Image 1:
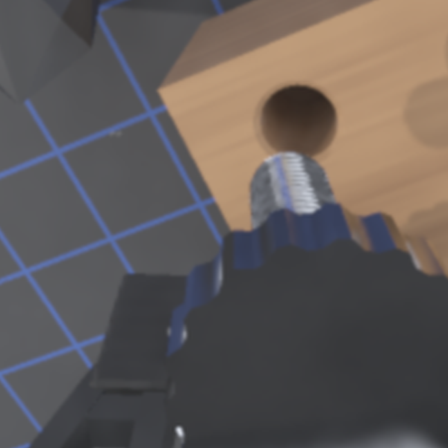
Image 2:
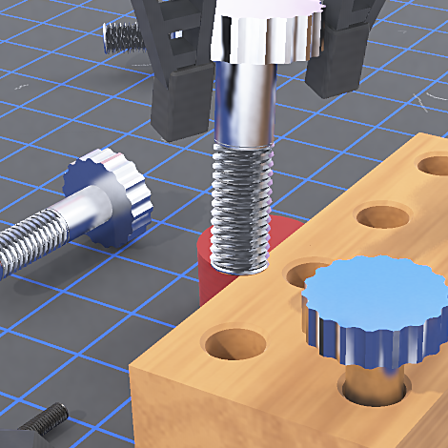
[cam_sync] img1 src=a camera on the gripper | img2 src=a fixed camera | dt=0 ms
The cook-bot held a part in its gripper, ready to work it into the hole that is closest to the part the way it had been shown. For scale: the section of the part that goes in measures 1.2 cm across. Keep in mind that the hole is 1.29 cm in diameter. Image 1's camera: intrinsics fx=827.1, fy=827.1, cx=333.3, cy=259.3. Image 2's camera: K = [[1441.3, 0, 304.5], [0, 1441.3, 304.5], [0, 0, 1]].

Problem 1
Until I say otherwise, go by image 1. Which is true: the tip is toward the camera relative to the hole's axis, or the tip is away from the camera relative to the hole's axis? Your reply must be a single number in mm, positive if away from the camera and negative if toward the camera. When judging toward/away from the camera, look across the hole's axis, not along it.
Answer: 3
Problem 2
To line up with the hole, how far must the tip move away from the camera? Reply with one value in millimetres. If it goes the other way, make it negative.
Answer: -3
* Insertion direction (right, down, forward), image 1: [0.02, -0.49, 0.87]
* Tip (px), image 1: x=289, y=189
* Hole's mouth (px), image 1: x=298, y=124
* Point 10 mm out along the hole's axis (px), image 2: x=234, y=299
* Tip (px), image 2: x=239, y=265
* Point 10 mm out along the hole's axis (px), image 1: x=295, y=147
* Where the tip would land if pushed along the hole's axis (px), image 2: x=241, y=347
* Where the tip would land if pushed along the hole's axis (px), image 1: x=296, y=141
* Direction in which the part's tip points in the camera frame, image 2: [-0.05, 0.92, 0.39]
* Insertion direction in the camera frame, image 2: [0.00, 0.86, 0.52]
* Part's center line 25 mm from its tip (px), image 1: x=303, y=259
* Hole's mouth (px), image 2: x=235, y=340
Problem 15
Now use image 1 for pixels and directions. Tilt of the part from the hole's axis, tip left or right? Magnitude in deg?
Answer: 7° left
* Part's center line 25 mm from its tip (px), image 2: x=243, y=145
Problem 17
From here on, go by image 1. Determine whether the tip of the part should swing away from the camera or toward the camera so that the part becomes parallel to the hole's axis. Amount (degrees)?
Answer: 6° toward
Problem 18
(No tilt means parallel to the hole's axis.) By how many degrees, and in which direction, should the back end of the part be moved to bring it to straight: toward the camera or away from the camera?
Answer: 6°, away from the camera
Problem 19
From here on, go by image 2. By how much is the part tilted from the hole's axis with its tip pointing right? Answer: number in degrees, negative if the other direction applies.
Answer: -4
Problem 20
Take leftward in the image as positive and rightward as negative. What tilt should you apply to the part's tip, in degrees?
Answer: -4°
